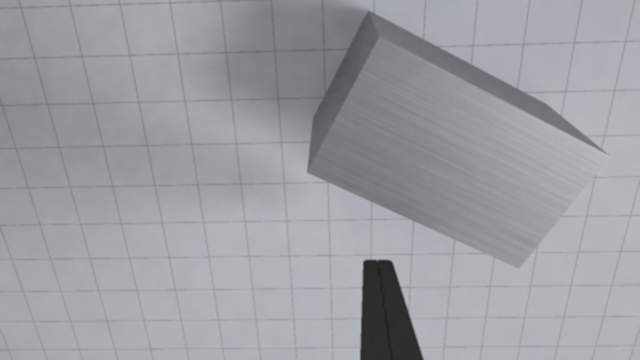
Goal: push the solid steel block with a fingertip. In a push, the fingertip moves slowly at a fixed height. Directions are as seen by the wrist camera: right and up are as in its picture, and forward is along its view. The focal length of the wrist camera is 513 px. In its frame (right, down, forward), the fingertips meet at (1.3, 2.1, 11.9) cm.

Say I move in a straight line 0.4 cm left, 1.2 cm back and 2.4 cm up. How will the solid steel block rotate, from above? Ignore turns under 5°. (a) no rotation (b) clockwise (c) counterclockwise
b

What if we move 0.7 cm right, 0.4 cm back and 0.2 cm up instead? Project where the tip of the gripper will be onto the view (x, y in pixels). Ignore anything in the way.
(412, 262)

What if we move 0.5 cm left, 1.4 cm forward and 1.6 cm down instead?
(351, 319)
